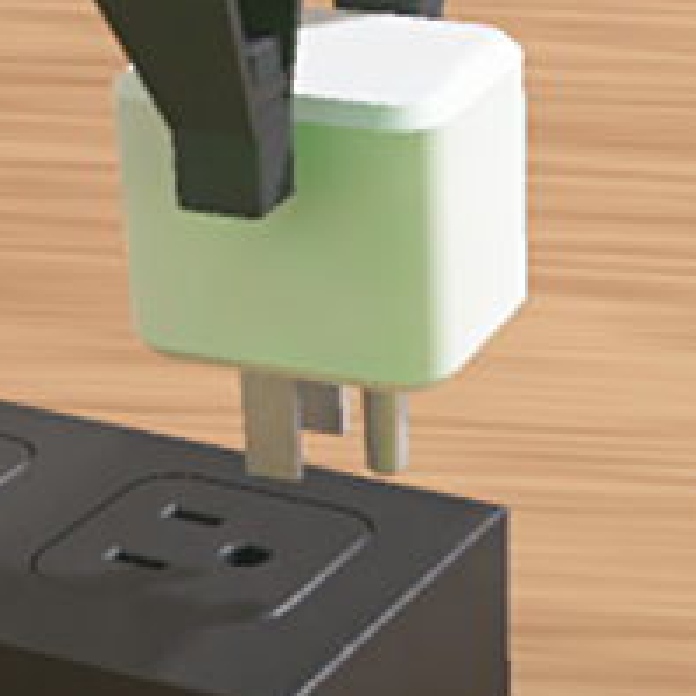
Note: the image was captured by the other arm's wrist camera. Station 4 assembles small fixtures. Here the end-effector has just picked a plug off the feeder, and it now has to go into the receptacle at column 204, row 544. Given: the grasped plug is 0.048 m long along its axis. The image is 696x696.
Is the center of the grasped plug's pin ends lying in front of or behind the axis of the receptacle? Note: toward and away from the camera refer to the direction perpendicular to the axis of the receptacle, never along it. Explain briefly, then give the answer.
Tip at [339, 460], receptacle at [204, 544]
Gap along the axis ≈ 14.5 mm
Pushed straight in, it lands at [344, 573]
Its miss has a component of 35.5 px toward the viewer
Scale that way ≈ 3.86 px/mm
Offset = 35.5 / 3.86 = 9.2 mm
So: In front
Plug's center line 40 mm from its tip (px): [321, 121]
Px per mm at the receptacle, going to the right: 8.4
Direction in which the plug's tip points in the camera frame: [0.01, 0.84, 0.54]
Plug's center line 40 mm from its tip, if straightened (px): [324, 119]
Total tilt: 1°
